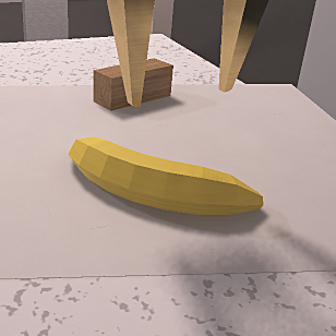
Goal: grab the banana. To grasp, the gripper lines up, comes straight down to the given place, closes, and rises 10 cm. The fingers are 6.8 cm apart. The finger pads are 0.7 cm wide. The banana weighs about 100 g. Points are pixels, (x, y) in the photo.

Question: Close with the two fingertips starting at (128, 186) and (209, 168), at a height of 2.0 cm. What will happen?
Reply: It slips out of the fingers as they lift.
